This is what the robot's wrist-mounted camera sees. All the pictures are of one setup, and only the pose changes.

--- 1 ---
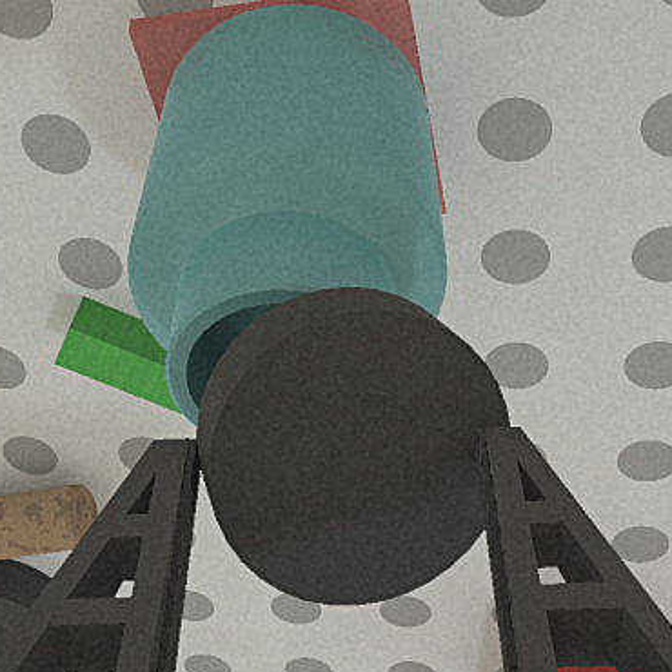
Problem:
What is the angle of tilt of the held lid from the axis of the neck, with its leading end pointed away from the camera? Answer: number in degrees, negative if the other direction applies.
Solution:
25
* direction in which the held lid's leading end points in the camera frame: [-0.23, -0.21, 0.95]
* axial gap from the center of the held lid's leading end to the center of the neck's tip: 8.2 mm

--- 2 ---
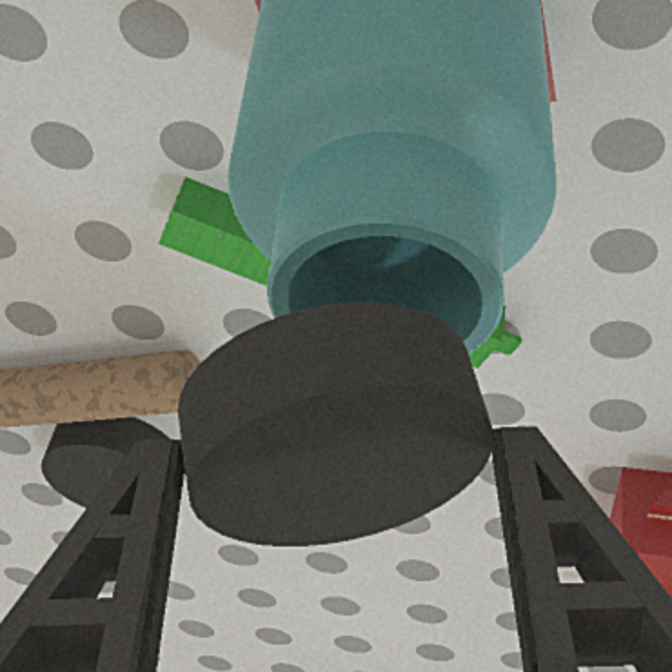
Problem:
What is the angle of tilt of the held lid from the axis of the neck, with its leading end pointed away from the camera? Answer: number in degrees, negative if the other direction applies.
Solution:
-4
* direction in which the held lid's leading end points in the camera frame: [-0.19, -0.76, 0.62]
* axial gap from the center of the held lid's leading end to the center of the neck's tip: 12.8 mm
